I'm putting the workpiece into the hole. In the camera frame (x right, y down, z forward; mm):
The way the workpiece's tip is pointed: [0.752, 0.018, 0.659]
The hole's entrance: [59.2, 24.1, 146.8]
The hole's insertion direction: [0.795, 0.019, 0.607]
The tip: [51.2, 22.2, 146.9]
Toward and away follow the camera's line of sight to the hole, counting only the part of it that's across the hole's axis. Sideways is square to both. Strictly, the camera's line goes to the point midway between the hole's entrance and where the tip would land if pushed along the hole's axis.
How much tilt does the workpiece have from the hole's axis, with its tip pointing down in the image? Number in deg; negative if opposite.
-1

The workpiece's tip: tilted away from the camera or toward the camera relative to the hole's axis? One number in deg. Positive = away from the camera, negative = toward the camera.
4

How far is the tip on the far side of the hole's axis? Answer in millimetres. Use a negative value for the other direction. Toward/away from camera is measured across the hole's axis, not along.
4.3

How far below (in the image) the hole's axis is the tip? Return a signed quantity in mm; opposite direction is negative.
-3.0
